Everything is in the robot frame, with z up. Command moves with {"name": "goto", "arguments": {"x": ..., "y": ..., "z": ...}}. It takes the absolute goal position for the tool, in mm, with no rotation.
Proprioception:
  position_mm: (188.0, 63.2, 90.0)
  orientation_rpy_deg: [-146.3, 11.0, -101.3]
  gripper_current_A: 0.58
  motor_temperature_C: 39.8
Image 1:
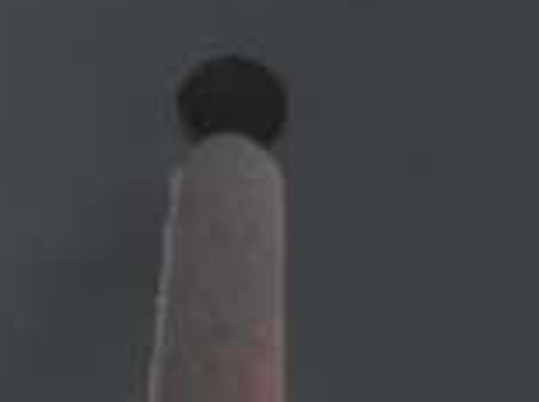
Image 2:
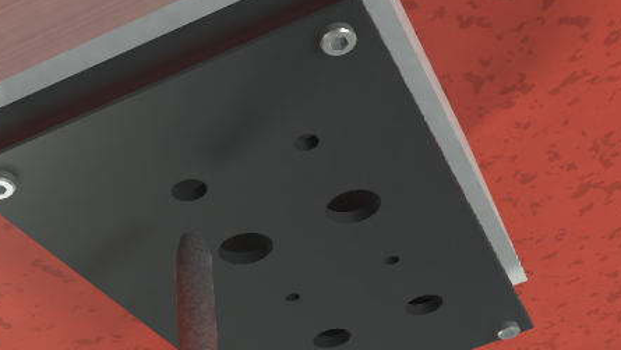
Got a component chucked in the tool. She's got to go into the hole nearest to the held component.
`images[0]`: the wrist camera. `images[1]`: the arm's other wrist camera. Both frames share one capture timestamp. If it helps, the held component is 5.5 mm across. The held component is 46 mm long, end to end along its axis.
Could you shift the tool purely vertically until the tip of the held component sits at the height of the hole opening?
{"name": "goto", "arguments": {"x": 188.0, "y": 63.2, "z": 81.2}}
